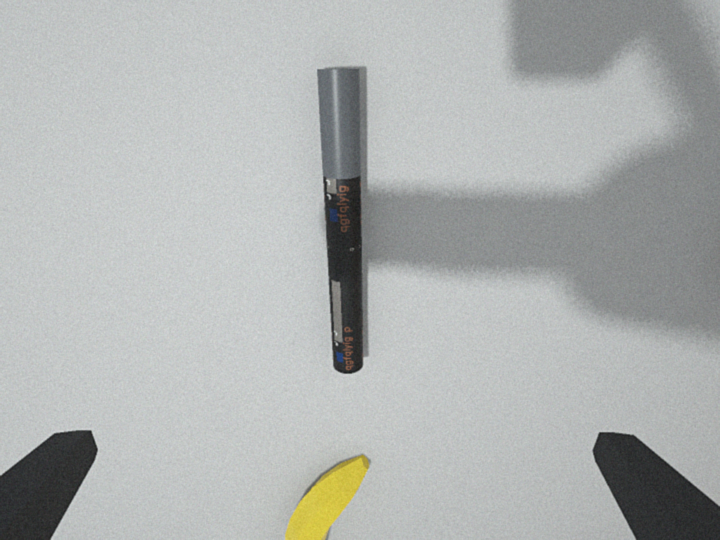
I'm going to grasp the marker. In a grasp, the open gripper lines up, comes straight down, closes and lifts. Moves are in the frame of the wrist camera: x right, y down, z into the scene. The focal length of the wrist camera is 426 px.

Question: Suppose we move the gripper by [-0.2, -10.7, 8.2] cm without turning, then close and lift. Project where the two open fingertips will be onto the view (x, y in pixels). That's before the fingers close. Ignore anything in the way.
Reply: [227, 66] and [470, 72]

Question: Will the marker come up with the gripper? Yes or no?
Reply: Yes

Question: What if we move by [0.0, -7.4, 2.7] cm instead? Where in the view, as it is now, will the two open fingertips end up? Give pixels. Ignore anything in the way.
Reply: [164, 92] and [535, 100]

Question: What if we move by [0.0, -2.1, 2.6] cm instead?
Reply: [161, 310] and [537, 314]

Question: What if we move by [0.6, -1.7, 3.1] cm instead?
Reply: [193, 322] and [552, 325]

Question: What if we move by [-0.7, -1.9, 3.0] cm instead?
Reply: [142, 316] and [504, 320]
